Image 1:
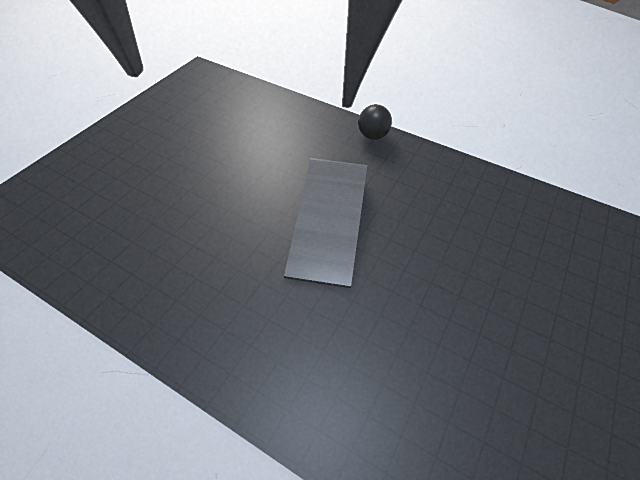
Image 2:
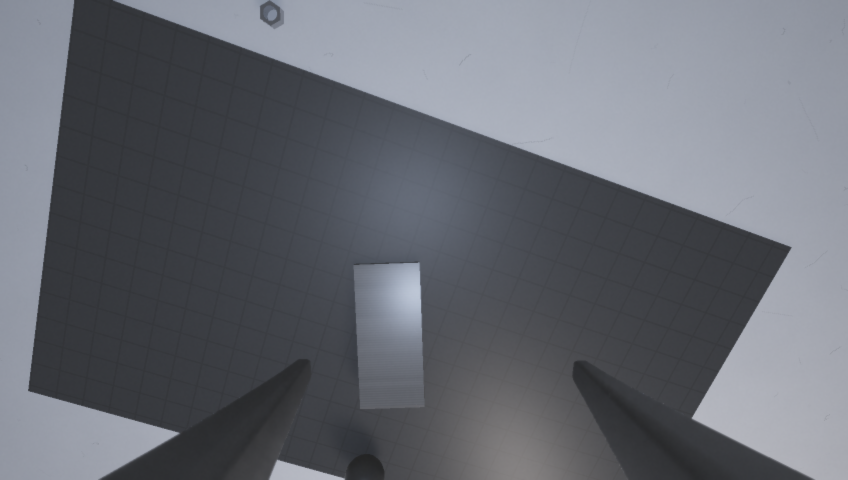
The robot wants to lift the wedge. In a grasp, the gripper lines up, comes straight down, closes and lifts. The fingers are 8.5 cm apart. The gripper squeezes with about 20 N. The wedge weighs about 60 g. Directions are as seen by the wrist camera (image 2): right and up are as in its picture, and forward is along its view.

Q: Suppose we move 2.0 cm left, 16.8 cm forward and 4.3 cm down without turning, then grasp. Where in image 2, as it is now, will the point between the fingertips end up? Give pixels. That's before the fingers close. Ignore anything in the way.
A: (405, 348)

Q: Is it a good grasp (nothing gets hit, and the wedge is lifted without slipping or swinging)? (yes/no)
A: yes
